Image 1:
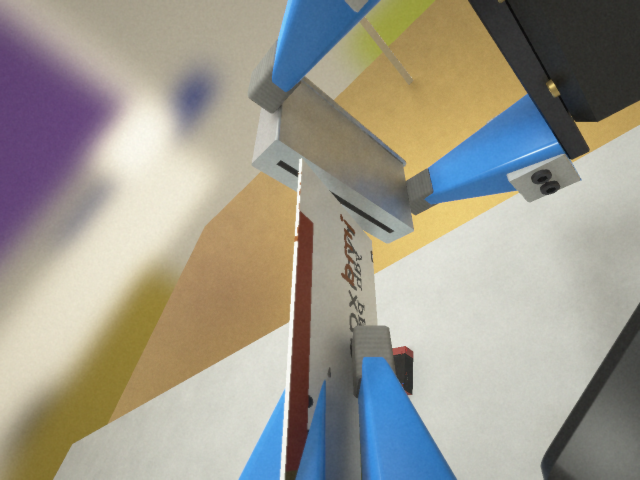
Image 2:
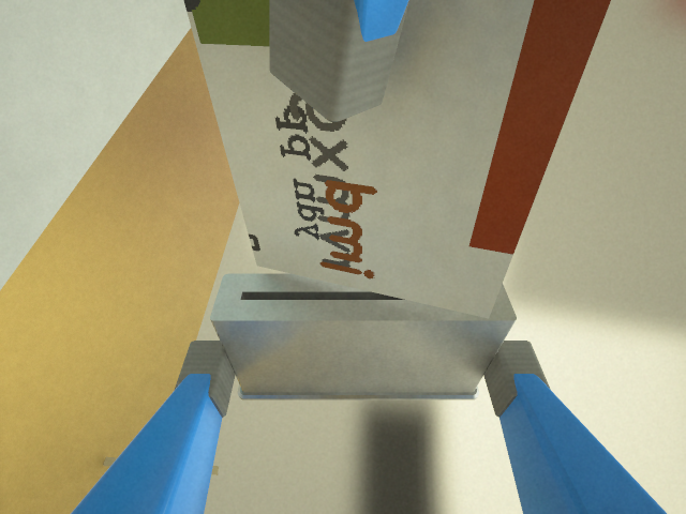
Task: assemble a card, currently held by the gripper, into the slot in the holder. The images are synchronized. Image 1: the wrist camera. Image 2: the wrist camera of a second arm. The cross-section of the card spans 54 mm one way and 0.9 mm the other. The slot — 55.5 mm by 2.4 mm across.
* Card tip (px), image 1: [342, 206]
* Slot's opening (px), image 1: [342, 201]
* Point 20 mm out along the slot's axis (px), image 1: [344, 251]
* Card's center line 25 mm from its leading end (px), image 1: [343, 273]
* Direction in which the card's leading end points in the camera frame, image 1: [0.02, -0.87, 0.49]
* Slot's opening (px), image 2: [362, 295]
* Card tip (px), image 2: [363, 289]
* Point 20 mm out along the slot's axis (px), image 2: [366, 229]
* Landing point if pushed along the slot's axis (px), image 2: [362, 294]
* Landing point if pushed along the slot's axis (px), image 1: [341, 202]
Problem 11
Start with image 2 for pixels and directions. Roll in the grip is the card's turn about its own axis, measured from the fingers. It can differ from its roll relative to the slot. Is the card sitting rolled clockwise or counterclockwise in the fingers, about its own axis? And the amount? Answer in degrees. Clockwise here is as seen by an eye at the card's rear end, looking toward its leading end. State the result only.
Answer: 28.2 deg counterclockwise
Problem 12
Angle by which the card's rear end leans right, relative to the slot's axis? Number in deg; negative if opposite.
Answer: -2.3
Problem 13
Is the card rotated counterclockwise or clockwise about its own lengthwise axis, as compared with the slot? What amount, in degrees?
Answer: 19.0 deg clockwise
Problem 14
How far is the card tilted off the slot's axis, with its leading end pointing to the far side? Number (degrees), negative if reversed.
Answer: -2.4
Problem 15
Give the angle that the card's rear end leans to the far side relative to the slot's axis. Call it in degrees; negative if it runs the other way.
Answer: 2.4
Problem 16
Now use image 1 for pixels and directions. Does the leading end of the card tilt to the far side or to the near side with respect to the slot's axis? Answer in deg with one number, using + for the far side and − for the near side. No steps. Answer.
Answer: -3.3
